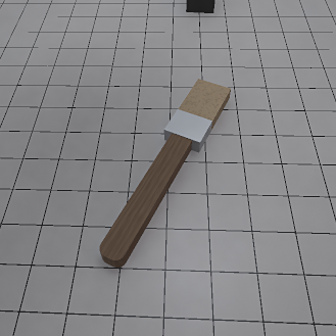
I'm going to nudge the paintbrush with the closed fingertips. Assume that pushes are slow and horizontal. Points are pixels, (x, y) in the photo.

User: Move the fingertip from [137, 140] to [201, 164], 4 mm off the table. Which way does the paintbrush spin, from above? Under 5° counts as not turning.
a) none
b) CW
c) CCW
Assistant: c
